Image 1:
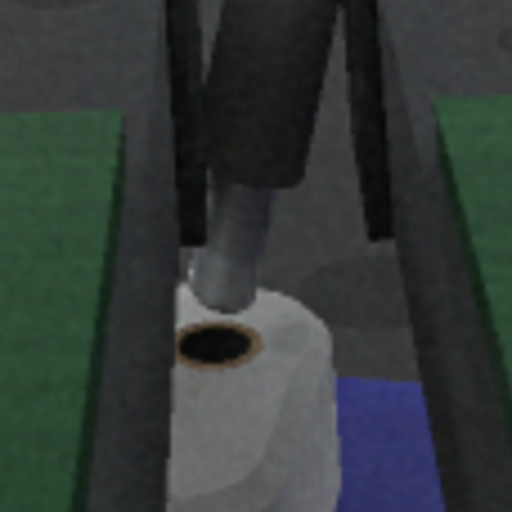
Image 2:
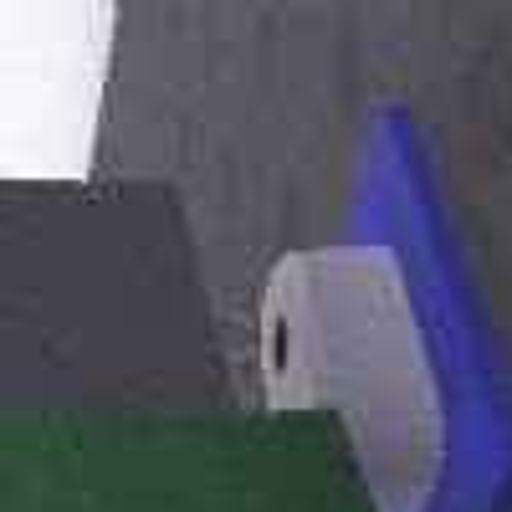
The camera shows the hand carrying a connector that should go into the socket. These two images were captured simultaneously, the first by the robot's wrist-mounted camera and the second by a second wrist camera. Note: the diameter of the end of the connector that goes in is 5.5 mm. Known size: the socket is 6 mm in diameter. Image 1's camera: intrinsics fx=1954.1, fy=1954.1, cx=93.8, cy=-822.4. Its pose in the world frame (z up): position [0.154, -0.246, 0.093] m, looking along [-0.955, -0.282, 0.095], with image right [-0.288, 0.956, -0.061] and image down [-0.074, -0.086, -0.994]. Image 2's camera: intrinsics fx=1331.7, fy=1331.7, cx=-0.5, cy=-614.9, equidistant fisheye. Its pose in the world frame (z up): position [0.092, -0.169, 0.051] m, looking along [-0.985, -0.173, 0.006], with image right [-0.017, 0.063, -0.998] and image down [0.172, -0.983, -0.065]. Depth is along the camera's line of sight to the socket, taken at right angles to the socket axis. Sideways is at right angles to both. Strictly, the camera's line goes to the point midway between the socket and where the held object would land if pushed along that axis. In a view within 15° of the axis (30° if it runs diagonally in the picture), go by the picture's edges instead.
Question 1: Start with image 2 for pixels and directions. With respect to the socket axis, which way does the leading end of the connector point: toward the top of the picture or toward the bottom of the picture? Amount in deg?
13° down
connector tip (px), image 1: (218, 301)
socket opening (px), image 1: (214, 345)
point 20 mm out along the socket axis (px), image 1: (197, 85)
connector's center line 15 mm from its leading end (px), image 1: (258, 111)
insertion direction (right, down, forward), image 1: [0.06, 0.99, -0.10]
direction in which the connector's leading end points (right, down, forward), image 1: [-0.22, 0.97, -0.09]
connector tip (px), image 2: (251, 341)
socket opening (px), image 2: (280, 344)
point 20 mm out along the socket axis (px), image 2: (96, 347)
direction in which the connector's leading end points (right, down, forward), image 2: [0.94, 0.34, -0.03]
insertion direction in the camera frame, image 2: [1.00, 0.07, -0.01]
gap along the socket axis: 3 mm
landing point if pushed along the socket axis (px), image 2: (281, 340)
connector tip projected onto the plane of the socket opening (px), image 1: (221, 344)
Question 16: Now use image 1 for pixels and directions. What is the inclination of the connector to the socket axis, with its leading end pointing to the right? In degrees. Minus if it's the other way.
-16
